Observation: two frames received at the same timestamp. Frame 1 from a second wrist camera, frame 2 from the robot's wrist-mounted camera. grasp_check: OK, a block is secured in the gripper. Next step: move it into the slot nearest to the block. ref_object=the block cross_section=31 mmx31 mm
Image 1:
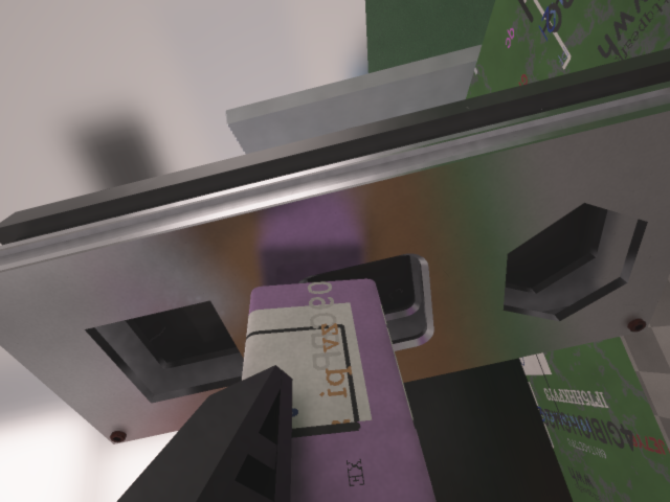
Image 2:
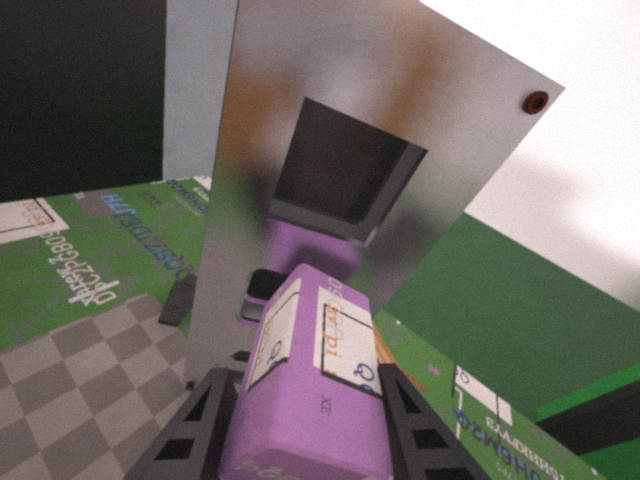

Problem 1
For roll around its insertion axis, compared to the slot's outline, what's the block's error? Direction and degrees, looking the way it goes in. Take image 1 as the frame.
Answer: Clockwise 12°
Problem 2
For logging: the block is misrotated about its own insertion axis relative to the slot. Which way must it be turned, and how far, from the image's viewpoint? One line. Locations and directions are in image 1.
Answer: counterclockwise 12 degrees
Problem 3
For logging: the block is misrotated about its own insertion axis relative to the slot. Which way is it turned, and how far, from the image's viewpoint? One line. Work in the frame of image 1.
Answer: clockwise 12 degrees
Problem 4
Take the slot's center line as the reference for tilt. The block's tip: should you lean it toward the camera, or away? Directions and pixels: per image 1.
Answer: away
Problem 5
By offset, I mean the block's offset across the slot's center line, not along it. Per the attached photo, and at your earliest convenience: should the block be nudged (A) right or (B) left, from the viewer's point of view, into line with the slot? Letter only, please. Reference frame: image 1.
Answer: A
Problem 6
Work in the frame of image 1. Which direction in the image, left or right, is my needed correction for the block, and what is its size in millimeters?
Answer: Right, 15.3 mm
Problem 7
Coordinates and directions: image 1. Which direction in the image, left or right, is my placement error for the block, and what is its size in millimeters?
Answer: Left, 15.3 mm
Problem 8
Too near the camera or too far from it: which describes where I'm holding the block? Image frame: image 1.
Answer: Too near the camera.
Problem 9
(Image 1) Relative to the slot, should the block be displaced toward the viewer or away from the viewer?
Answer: Away from the viewer
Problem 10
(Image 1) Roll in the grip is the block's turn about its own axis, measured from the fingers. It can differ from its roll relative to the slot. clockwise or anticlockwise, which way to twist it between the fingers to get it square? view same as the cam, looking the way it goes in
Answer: anticlockwise
